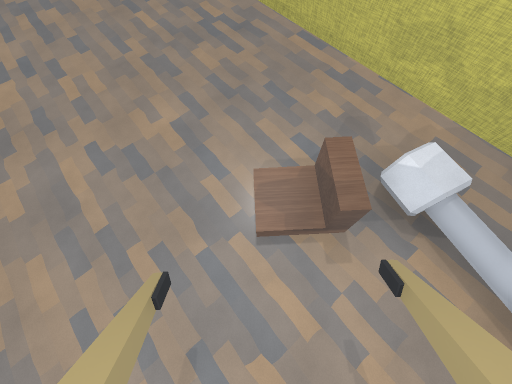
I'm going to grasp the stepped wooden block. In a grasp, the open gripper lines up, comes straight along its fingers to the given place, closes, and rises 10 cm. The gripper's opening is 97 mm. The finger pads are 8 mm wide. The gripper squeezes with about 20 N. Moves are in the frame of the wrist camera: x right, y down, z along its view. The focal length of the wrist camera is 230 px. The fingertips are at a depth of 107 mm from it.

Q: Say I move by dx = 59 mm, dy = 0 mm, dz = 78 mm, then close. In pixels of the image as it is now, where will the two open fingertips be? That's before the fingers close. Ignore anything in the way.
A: [279, 241] and [400, 234]

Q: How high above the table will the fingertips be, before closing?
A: 10 mm

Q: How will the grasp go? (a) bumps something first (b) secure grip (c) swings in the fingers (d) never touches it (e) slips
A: d
